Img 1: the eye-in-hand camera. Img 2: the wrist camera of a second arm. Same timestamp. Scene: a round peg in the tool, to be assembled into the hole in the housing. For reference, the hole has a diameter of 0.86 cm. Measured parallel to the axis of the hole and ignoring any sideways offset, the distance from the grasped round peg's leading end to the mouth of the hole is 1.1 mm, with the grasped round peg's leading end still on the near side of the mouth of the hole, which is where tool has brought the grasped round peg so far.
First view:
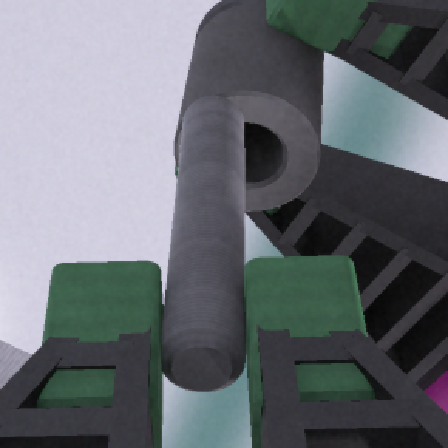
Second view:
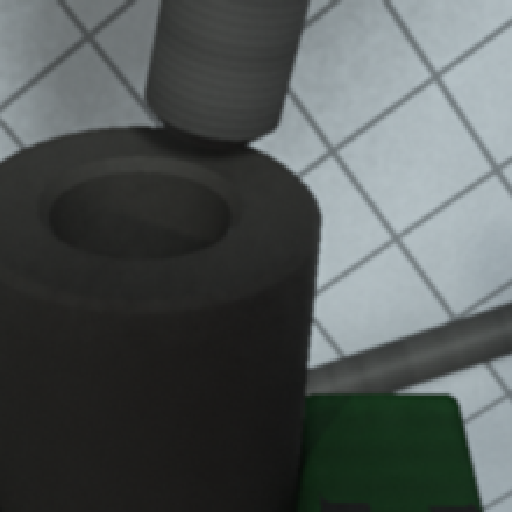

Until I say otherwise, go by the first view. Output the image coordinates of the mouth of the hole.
(246, 156)
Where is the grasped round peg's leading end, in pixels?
(213, 119)
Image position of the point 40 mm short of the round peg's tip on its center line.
(202, 353)
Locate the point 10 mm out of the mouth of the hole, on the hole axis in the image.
(239, 212)
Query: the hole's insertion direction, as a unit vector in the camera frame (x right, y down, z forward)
[0.11, -0.75, 0.66]
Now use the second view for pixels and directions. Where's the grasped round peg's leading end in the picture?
(208, 126)
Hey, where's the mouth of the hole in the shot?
(140, 205)
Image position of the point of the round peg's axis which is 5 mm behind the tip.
(229, 27)
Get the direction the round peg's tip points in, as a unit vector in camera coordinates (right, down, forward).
[-0.16, 0.72, 0.67]
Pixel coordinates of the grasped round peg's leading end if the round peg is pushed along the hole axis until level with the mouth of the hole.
(207, 147)
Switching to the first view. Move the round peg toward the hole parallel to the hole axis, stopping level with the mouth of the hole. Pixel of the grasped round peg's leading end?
(214, 113)
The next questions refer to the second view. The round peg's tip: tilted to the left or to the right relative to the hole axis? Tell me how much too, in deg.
Left, 9.4 degrees
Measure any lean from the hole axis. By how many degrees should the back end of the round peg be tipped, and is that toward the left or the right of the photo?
9.4°, toward the left.
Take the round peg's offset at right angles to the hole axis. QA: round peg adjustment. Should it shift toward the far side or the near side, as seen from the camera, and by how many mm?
Near side, 5.8 mm
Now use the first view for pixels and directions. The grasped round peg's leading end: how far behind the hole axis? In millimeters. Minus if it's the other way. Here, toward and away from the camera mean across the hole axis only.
-5.1
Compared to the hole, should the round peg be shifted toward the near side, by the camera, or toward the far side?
Toward the far side, 5.1 mm.
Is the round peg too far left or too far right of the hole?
left
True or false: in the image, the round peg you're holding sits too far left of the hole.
True
